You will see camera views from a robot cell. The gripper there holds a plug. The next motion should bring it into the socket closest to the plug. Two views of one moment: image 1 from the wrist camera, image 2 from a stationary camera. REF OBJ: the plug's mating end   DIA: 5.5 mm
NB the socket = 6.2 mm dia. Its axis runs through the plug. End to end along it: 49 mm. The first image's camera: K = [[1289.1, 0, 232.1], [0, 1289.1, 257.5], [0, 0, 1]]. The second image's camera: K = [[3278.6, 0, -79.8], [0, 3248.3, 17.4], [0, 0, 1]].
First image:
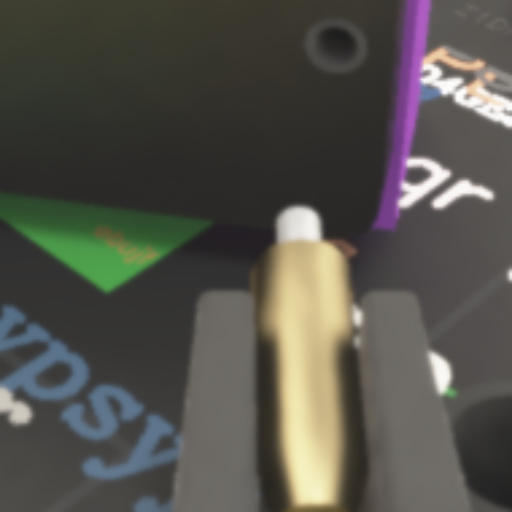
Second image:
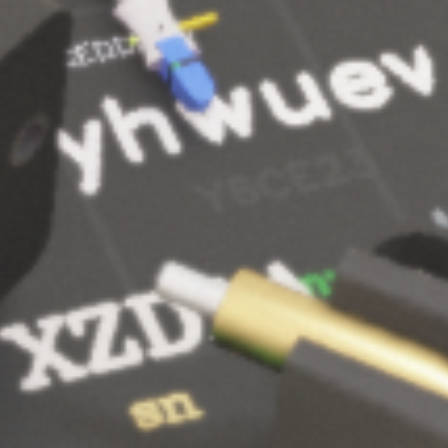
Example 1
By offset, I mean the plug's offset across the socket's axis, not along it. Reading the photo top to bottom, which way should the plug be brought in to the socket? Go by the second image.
Toward the top
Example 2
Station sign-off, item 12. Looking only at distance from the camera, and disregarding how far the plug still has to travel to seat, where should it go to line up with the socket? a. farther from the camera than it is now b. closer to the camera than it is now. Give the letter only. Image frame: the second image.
b
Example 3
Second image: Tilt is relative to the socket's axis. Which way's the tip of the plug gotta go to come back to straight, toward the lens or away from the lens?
Away
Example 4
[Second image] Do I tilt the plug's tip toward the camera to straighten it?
No.
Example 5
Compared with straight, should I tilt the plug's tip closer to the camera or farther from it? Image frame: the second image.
Farther from the camera.
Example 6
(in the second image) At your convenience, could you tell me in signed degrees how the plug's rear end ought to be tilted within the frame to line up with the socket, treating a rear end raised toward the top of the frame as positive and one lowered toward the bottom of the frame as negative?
-10°
